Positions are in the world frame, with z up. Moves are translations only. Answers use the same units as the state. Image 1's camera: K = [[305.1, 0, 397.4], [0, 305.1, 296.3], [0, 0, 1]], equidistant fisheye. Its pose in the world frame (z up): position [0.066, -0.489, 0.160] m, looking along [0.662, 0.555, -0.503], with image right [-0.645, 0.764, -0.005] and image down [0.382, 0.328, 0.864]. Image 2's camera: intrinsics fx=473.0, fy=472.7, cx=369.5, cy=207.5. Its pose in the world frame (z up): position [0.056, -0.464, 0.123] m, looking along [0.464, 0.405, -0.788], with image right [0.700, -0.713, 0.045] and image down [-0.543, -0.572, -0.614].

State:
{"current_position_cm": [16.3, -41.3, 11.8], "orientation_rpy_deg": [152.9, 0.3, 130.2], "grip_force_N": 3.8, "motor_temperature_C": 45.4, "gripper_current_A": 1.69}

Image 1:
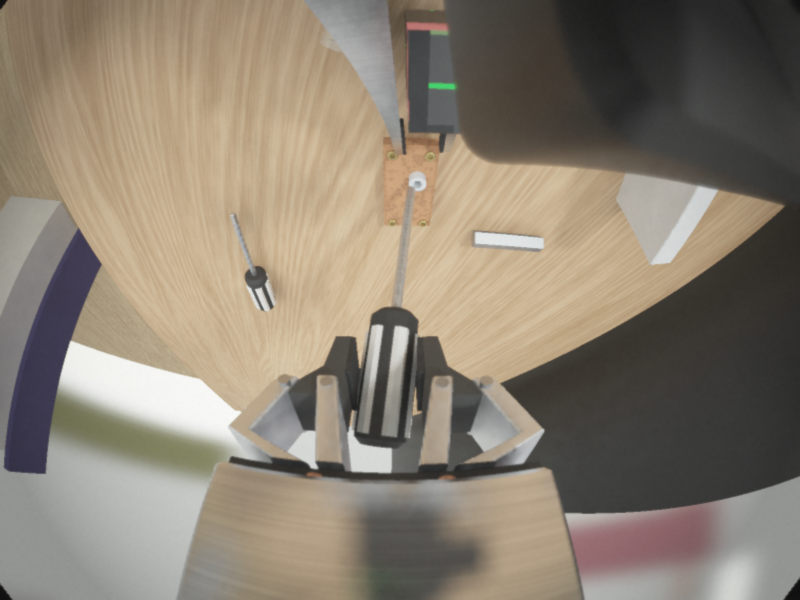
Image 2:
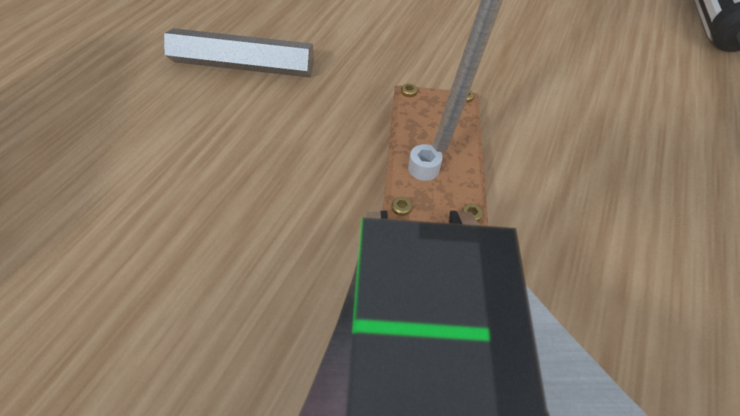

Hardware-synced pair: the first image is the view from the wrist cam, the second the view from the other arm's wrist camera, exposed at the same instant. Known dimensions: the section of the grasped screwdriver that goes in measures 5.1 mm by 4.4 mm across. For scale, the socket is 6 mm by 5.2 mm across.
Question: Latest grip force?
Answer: 3.8 N

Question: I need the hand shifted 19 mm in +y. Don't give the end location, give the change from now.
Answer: [0.0, 1.9, 0.0]

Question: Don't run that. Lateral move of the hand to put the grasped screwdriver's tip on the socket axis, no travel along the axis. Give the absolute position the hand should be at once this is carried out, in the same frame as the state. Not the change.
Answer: [16.0, -41.0, 11.8]
